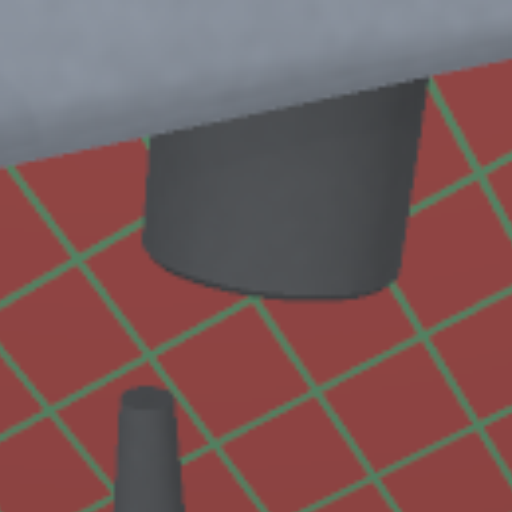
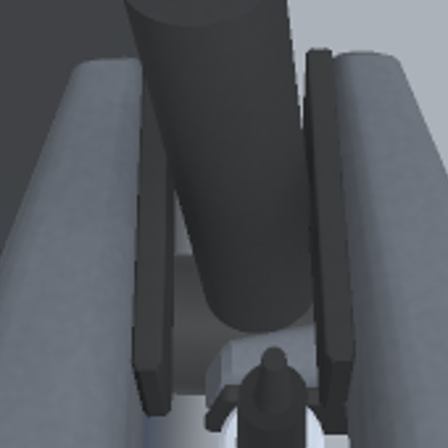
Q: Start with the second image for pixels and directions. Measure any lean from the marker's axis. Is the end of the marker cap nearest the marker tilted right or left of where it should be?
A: right

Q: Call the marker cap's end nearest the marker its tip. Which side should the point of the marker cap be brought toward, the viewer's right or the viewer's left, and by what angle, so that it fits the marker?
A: The viewer's left, 6°

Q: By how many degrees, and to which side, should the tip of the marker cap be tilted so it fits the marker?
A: 6° to the left

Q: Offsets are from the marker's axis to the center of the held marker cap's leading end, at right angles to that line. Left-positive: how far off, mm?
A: 1 mm

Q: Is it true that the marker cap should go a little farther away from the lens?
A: No

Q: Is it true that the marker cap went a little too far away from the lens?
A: Yes

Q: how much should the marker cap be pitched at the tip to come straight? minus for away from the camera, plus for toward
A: -5°

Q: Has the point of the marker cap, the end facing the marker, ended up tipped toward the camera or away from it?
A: Toward the camera

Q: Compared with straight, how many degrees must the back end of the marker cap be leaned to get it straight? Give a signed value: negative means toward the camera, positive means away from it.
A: -5°
